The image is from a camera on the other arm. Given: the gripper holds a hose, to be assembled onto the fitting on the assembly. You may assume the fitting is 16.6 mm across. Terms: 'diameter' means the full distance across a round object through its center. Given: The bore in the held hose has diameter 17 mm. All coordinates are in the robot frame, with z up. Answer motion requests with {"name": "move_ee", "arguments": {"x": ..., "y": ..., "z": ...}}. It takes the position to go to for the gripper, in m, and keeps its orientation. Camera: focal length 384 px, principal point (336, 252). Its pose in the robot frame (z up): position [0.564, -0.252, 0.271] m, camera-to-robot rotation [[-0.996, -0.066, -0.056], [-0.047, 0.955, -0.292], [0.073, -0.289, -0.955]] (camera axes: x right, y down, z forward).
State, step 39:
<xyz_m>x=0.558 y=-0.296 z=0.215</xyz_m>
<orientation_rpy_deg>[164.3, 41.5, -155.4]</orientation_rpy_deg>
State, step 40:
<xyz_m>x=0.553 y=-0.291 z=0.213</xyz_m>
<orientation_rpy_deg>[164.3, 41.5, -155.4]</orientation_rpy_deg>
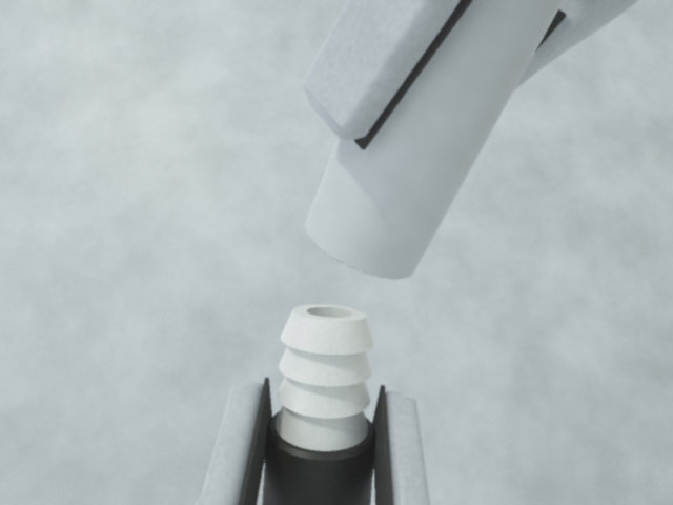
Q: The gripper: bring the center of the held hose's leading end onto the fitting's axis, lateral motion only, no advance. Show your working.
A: Now at x=0.553 y=-0.291 z=0.213
Move by x=0.005 y=0.002 z=0.006
x: 0.553 + 0.005 = 0.558
y: -0.291 + 0.002 = -0.289
z: 0.213 + 0.006 = 0.219
Answer: {"name": "move_ee", "arguments": {"x": 0.558, "y": -0.289, "z": 0.219}}

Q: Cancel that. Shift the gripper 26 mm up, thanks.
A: {"name": "move_ee", "arguments": {"x": 0.553, "y": -0.291, "z": 0.239}}
